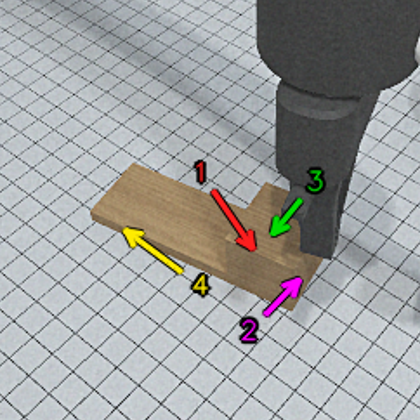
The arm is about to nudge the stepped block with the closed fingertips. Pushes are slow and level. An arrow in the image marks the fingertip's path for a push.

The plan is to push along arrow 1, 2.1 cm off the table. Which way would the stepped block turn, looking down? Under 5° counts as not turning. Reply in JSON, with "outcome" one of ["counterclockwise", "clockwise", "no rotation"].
{"outcome": "no rotation"}
